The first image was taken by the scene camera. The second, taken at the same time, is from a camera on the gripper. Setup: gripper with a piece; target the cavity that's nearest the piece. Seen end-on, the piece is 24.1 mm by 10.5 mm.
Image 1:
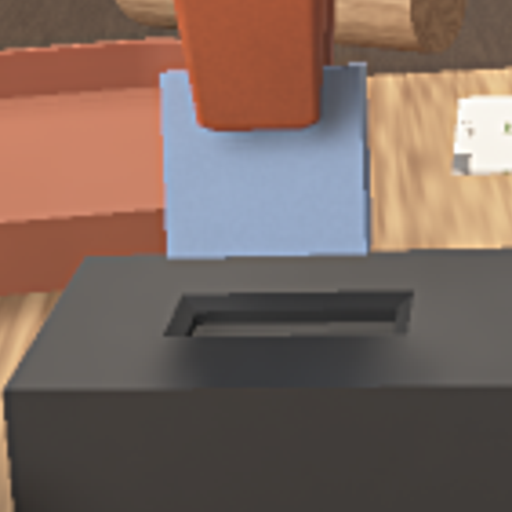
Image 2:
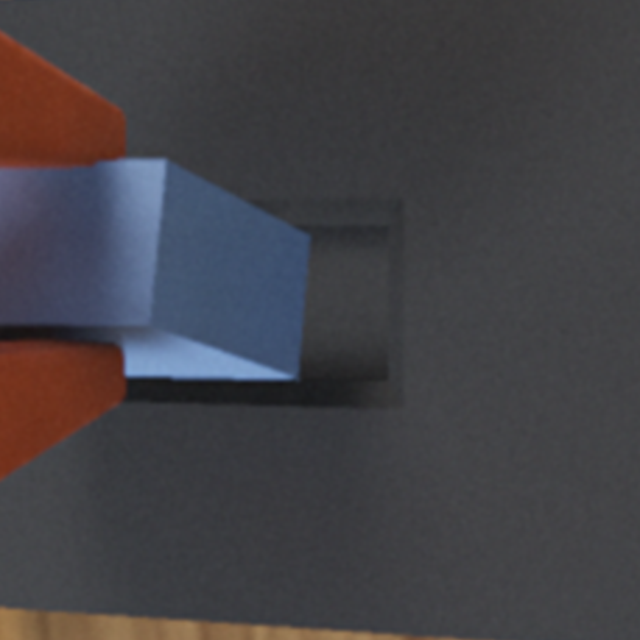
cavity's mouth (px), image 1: [290, 313]
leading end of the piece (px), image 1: [271, 251]
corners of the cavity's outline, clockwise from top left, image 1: [195, 299], [397, 295], [391, 328], [181, 331]
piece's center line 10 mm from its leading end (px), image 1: [268, 169]
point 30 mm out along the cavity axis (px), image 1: [276, 75]
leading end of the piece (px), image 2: [154, 305]
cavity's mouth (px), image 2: [226, 302]
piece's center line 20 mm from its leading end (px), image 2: [8, 249]
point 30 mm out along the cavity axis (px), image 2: [13, 313]
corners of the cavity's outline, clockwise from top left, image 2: [81, 226], [379, 225], [379, 382], [81, 375]
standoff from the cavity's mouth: 8.0 mm
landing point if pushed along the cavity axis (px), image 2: [204, 303]
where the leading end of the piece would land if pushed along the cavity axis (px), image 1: [275, 313]

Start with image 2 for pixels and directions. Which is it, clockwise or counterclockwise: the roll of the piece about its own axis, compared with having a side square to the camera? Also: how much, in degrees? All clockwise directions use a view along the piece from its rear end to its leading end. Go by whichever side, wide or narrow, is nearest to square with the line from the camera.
counterclockwise, 18°

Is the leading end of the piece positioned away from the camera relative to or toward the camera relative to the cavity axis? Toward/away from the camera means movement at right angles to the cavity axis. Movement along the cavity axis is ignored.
away

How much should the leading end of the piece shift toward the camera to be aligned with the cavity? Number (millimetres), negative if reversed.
1.9

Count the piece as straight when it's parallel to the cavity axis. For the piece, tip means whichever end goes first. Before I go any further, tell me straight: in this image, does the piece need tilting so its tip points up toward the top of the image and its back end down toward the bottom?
Yes

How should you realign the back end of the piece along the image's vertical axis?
Tilt it down

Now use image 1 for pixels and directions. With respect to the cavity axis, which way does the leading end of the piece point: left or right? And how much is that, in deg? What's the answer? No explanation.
left, 1°

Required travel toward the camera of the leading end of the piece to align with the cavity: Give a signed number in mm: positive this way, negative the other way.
0.2
